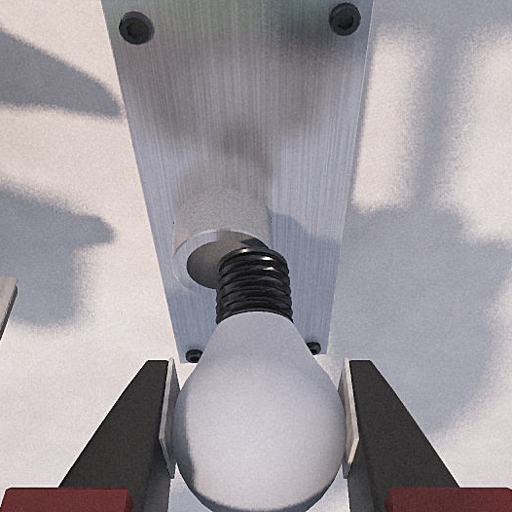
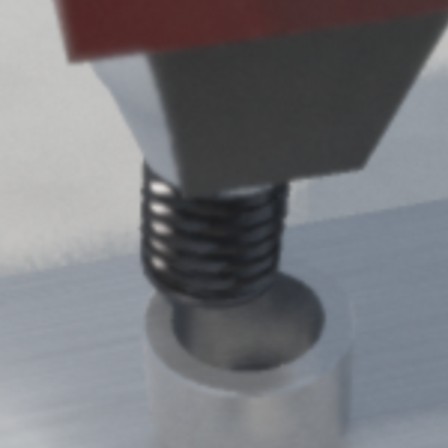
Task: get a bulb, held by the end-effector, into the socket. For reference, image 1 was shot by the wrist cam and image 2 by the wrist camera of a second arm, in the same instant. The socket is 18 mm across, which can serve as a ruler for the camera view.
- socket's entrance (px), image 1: (224, 266)
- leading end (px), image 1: (252, 266)
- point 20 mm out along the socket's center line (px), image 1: (225, 337)
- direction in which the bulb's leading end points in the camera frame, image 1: [-0.04, -0.76, 0.64]
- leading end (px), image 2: (209, 265)
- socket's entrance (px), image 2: (247, 317)
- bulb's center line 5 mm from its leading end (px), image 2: (212, 232)
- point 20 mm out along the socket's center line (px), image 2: (244, 179)
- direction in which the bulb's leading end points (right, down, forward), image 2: [-0.06, 0.74, 0.67]
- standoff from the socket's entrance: 3.1 mm
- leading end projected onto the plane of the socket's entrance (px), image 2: (210, 284)
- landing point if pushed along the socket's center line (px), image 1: (251, 256)
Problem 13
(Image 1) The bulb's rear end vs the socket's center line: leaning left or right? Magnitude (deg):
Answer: left, 1°
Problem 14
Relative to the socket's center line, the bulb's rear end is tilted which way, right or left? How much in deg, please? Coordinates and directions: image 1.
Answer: left, 1°
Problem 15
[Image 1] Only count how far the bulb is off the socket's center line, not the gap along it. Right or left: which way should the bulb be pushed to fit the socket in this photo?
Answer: It should be pushed to the left.
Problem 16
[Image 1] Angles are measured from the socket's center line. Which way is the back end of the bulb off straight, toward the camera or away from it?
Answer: Away from the camera, by 6°.
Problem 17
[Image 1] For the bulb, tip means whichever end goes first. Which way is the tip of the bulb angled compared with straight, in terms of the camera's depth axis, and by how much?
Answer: Toward the camera, 6°
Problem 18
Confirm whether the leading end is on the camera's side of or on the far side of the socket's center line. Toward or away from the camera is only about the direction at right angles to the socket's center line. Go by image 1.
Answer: camera's side
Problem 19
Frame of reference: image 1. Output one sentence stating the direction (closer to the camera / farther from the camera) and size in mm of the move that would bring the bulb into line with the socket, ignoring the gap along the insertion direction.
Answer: Move it 3.0 mm farther from the camera.
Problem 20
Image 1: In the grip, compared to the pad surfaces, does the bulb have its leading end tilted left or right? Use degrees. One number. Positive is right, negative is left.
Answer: -2
